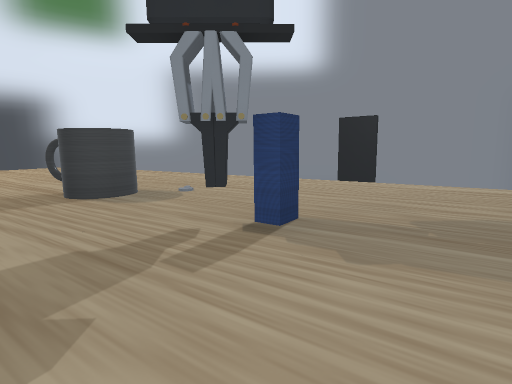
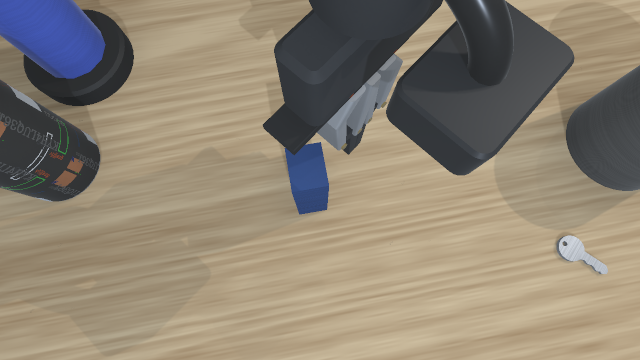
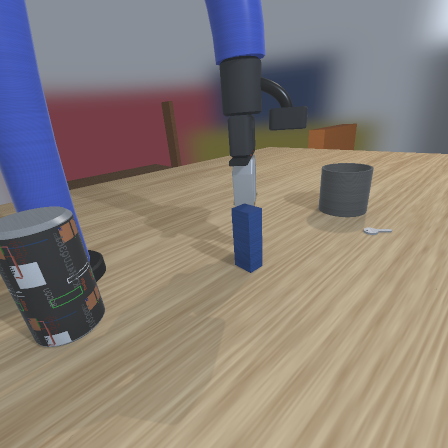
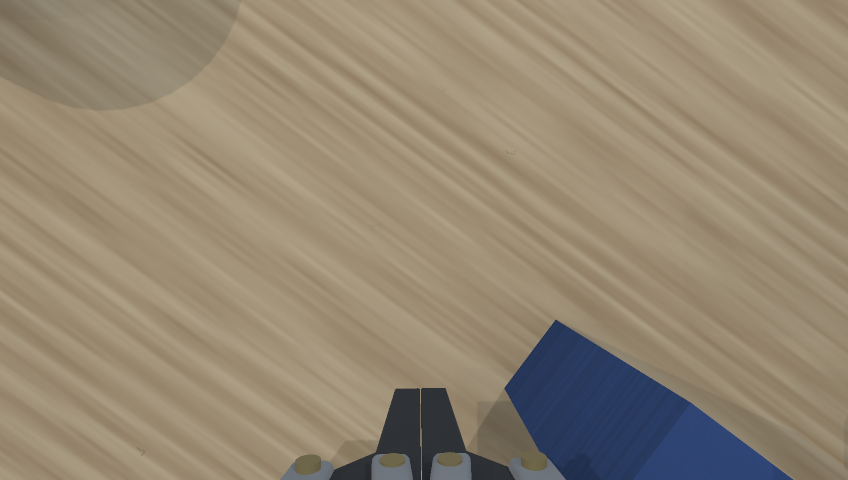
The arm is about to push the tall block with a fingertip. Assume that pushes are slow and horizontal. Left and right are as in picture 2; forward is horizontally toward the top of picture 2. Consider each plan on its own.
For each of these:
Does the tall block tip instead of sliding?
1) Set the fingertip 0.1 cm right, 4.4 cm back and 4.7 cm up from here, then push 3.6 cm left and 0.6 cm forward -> Yes
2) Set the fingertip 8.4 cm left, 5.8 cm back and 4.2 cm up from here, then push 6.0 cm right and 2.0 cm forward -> Yes
